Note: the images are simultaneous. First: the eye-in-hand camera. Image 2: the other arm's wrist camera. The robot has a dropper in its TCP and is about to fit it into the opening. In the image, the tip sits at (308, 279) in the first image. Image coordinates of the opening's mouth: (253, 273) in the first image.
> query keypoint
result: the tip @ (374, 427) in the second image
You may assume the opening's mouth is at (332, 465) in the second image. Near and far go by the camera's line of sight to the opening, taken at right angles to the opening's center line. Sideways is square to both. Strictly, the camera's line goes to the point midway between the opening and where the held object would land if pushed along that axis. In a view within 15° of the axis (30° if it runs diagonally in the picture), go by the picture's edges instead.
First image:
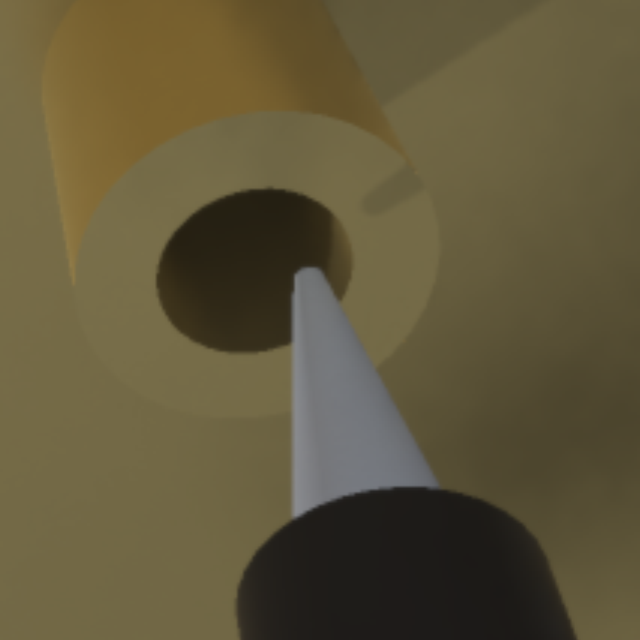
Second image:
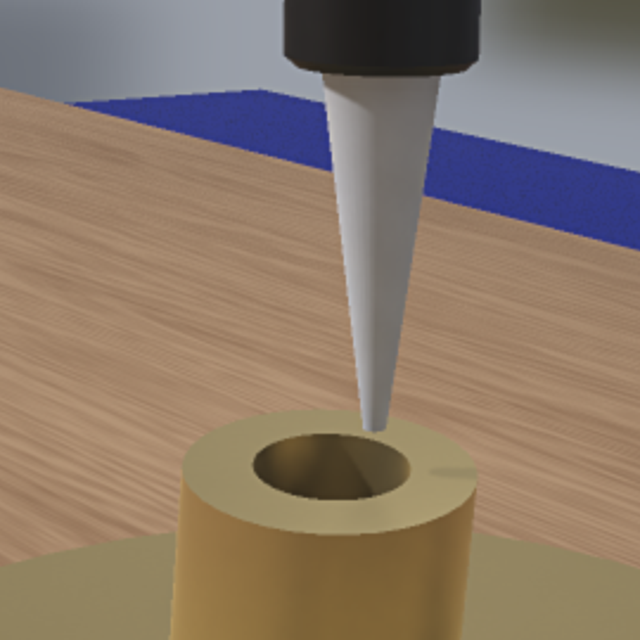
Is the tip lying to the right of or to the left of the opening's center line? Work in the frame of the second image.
Right
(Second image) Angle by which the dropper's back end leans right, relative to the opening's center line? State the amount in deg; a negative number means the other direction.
-4
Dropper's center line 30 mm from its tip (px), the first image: (375, 541)
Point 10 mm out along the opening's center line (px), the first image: (277, 342)
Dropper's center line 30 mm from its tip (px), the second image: (380, 114)
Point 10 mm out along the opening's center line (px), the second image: (341, 364)
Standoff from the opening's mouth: 4 mm
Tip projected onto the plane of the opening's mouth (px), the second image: (371, 469)
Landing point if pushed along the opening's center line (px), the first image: (298, 252)
